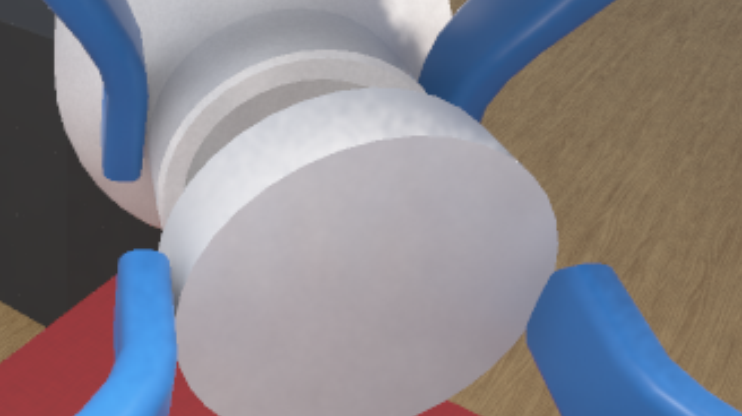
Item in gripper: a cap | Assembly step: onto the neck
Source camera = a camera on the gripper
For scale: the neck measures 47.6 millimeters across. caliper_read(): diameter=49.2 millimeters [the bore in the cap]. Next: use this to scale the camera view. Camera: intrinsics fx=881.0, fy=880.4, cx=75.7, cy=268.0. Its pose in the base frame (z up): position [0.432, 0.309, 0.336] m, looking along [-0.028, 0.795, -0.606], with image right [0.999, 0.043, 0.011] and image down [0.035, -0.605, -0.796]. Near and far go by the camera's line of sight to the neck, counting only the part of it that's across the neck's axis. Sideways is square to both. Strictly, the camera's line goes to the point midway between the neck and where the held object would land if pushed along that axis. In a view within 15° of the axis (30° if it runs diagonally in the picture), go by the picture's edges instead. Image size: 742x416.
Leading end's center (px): (330, 250)
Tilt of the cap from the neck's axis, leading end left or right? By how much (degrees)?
Left, 4 degrees
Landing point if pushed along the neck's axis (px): (305, 193)
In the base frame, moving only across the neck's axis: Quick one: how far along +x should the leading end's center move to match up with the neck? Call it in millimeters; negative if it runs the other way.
-0.5
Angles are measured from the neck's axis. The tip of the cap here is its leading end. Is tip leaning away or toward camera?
toward
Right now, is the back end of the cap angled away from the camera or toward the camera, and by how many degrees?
Away from the camera, 5 degrees
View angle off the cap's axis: 43 degrees
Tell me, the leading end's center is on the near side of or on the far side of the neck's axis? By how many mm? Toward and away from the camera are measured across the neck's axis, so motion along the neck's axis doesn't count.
Far side, 0.6 mm
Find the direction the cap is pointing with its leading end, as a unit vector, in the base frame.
[-0.17, 0.99, 0.00]
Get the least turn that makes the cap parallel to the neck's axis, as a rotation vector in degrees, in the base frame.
[-2, 0, -6]
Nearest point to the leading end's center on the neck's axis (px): (328, 248)
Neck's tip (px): (302, 191)
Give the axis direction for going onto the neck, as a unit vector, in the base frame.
[-0.06, 1.00, -0.04]
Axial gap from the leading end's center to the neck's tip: 16.8 mm
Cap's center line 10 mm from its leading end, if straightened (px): (349, 290)
